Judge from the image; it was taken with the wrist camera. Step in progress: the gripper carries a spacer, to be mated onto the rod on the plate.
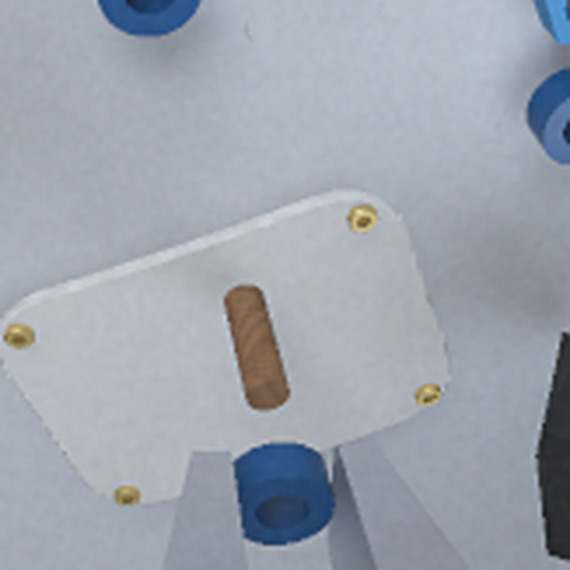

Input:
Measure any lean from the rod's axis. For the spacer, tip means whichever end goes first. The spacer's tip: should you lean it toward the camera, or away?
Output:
toward
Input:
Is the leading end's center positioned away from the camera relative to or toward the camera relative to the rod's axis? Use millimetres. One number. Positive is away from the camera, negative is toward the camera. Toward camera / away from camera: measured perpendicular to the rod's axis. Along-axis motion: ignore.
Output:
1.8
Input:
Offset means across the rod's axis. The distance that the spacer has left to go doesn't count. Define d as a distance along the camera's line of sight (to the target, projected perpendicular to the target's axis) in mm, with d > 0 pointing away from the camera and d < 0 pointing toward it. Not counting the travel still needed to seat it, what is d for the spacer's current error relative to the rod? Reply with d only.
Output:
1.8
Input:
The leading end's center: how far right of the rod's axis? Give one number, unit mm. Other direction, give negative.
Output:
-1.4
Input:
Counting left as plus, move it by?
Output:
-1.4 mm
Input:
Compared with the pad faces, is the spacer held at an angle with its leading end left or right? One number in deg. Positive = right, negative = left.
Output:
0
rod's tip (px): (268, 396)
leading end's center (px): (276, 475)
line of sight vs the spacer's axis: 45°
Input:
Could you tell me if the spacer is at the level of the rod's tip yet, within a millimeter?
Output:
no
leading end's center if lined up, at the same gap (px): (285, 465)
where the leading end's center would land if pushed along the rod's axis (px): (260, 406)
